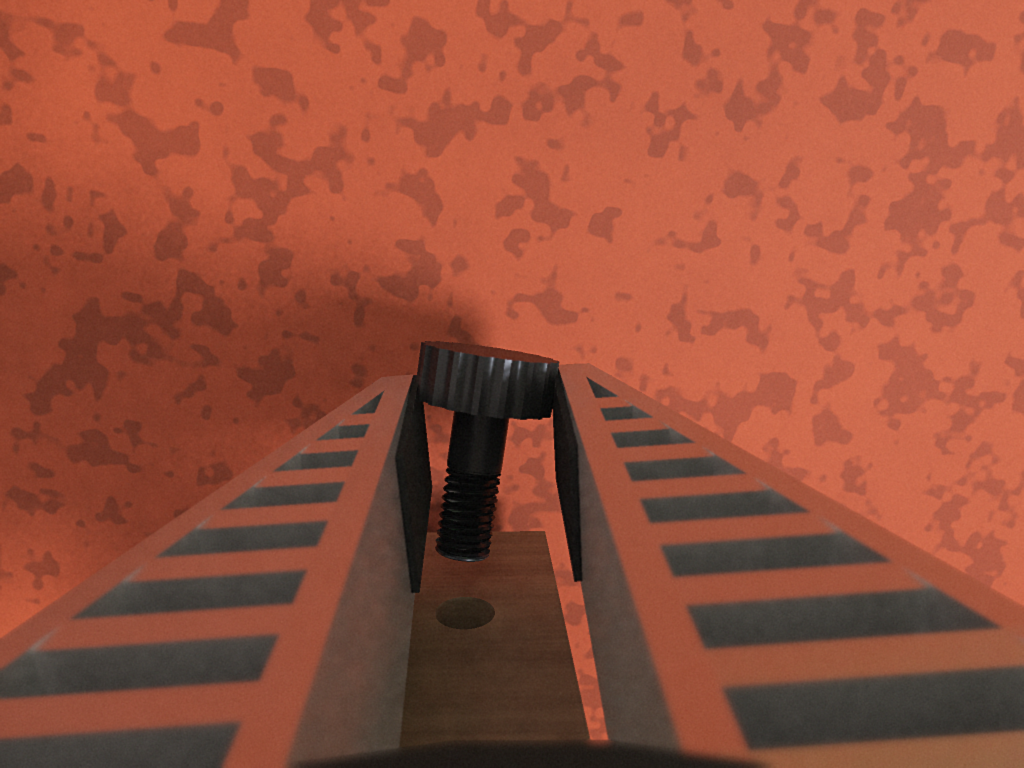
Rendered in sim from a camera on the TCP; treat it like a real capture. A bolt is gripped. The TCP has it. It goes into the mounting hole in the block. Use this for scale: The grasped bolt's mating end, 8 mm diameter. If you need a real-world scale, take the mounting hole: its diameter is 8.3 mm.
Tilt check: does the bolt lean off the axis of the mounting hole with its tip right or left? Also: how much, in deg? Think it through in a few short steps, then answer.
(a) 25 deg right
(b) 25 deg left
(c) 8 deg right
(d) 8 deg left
Tip at [461, 552]
20 mm back along its center line: [481, 414]
If it were straight, that would be at [461, 418]
The difference has a component of 20.9 px right
At about 7.32 px/mm, that's 20.9 / 7.32 = 2.9 mm
Its tail end leans asin(2.9 / 20) = 8° that way, so its tip points left
Answer: d

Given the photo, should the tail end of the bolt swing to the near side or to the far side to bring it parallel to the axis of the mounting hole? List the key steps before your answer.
If it were straight, the bolt would be seen about 63° from end-on
It's seen about 72° from end-on
Its tail end leans 72 - 63 = 9° to the far side, so its tip points to the near side
Answer: near side

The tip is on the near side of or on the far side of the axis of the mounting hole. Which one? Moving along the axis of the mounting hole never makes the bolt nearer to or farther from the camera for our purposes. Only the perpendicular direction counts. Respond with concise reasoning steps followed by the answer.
Tip at [461, 552], mounting hole at [465, 612]
Gap along the axis ≈ 6.8 mm
Pushed straight in, it lands at [462, 595]
Its miss has a component of 16.9 px to the far side
Scale that way ≈ 3.77 px/mm
Offset = 16.9 / 3.77 = 4.5 mm
Answer: far side
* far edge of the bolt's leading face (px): [461, 544]
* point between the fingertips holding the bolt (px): [489, 427]
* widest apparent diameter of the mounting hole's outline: 60 px
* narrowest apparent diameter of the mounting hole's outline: 32 px
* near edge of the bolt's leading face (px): [462, 561]
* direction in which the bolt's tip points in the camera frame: [-0.14, 0.98, 0.11]
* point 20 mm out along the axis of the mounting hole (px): [464, 478]
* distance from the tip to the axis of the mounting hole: 4.5 mm
